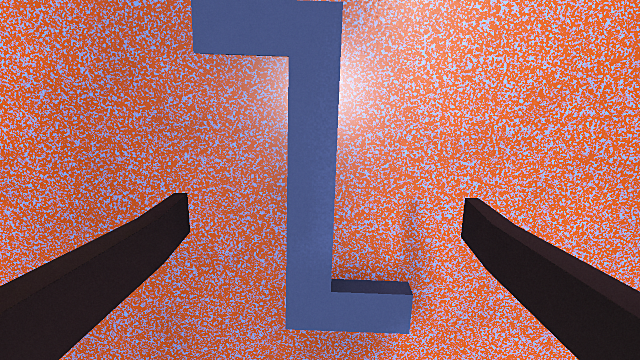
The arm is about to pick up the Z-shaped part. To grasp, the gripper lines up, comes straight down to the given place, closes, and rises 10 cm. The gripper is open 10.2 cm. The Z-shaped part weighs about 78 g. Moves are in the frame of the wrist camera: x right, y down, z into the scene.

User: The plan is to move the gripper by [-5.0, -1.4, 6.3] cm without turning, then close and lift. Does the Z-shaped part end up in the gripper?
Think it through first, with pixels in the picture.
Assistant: Open fingertips: [131, 176] and [326, 180]
Their height above the table: 0.3 cm
Way in: a finger hits the Z-shaped part at [326, 170].
Answer: No
